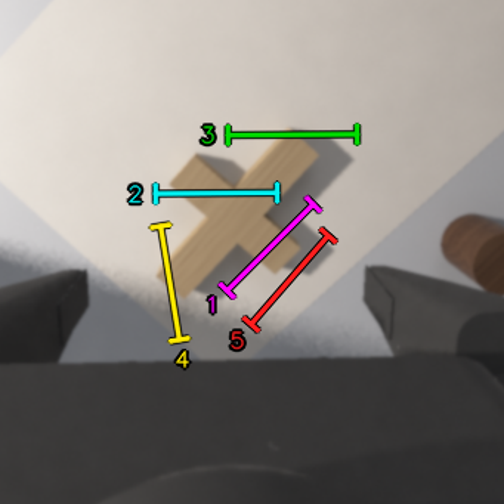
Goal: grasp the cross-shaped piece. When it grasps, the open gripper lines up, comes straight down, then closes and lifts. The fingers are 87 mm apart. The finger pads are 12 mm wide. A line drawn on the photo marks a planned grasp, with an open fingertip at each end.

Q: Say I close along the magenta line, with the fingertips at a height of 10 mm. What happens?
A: It's held firmly, and lifts cleanly.
